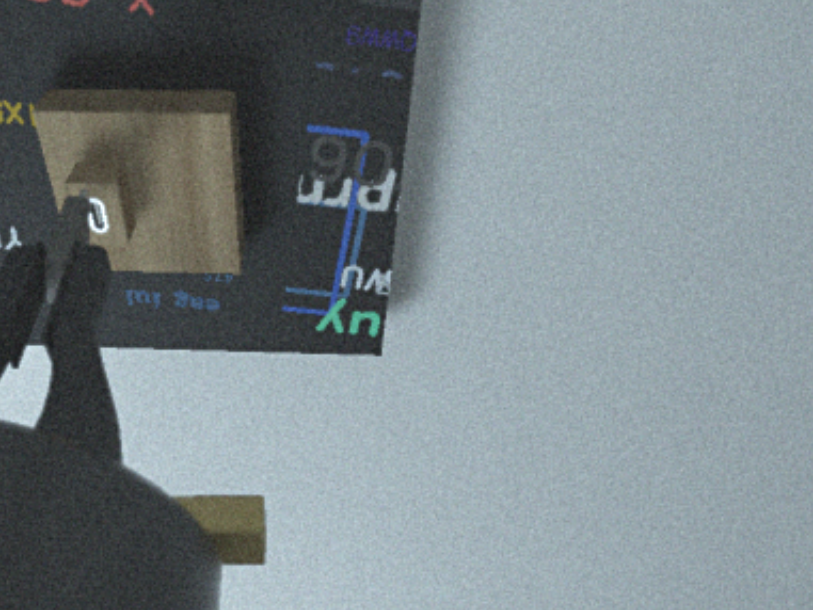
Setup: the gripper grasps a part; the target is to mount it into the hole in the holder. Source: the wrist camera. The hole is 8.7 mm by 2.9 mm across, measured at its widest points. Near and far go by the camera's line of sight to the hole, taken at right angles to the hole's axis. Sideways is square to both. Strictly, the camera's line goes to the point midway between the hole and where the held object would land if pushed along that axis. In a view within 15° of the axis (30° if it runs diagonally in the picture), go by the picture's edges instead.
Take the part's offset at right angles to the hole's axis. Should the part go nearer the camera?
No
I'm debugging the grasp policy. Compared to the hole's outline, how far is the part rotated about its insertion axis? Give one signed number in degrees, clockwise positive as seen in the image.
12°
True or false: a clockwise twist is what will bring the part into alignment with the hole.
False
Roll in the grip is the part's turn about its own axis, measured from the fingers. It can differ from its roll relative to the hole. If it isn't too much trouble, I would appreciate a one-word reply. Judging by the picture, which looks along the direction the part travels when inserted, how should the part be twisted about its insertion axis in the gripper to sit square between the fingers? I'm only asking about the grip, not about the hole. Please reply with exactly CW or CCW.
CCW
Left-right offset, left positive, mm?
3.9 mm
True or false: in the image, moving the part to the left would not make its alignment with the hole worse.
False
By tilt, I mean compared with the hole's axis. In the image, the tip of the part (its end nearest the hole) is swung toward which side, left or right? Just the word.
left
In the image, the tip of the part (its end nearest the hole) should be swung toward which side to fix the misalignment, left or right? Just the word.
right
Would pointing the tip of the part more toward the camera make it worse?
Yes
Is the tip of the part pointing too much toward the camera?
Yes
